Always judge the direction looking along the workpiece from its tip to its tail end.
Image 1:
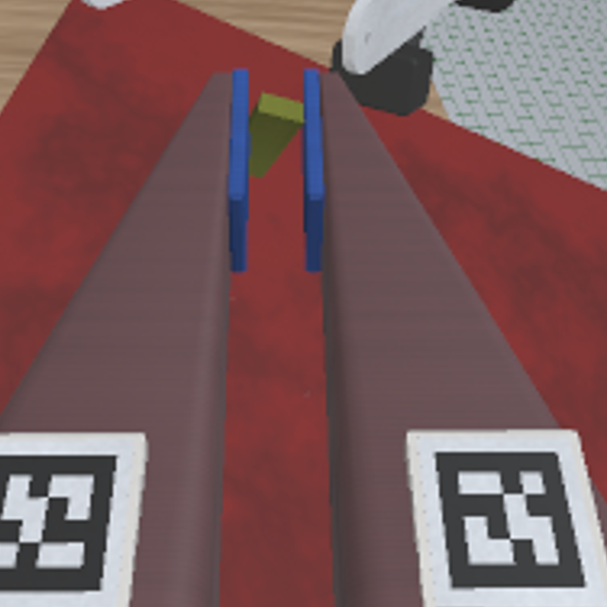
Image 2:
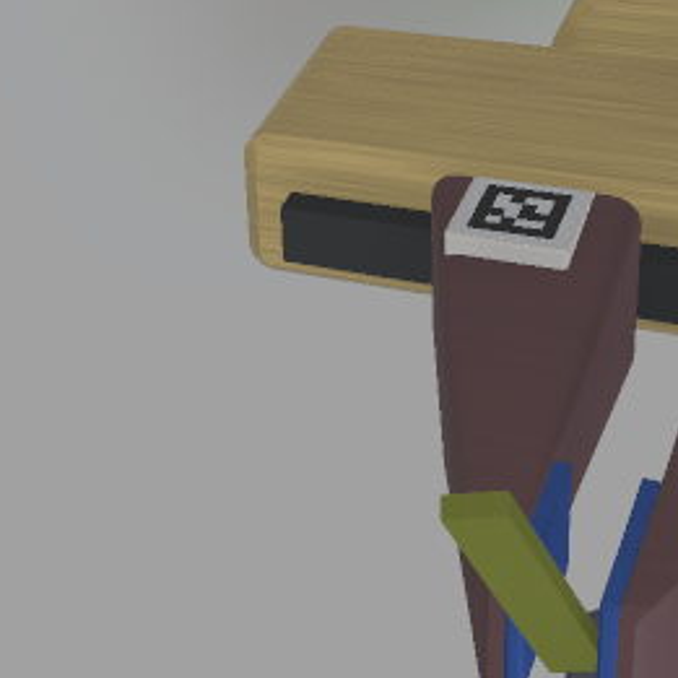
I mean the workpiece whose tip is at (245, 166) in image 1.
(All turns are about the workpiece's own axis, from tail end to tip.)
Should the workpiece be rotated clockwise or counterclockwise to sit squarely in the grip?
Clockwise
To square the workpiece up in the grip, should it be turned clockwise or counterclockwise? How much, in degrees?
Clockwise, 13.0 degrees
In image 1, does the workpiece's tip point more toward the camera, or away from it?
Away
